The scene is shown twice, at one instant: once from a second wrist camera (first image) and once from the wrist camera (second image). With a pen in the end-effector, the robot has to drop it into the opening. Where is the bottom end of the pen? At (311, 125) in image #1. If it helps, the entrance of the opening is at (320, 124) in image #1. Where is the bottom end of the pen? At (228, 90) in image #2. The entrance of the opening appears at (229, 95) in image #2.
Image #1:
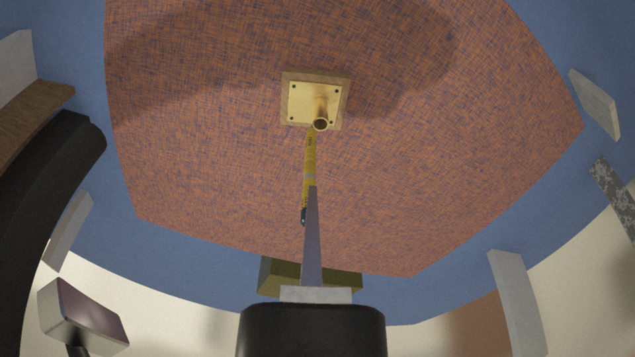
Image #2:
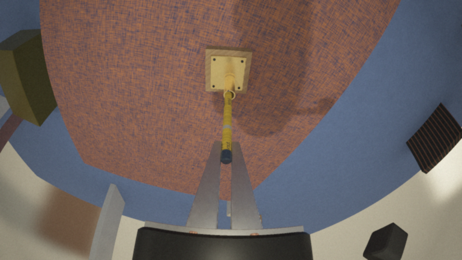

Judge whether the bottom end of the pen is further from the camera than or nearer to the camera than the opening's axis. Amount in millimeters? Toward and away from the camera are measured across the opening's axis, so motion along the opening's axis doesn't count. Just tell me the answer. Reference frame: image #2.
8 mm nearer

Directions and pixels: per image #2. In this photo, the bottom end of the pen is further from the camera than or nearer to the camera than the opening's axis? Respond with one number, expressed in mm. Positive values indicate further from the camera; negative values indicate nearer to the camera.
-8

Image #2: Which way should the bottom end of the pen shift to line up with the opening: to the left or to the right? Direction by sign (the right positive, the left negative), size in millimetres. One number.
1
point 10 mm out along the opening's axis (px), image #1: (320, 130)
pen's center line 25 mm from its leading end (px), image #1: (311, 141)
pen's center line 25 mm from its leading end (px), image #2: (228, 101)
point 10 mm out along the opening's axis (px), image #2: (229, 99)
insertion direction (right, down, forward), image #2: [0.02, -0.71, 0.70]
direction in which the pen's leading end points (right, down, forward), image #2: [0.02, -0.71, 0.70]
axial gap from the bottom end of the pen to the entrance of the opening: 0 mm
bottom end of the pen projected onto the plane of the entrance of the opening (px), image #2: (228, 89)
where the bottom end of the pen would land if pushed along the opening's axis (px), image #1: (311, 125)
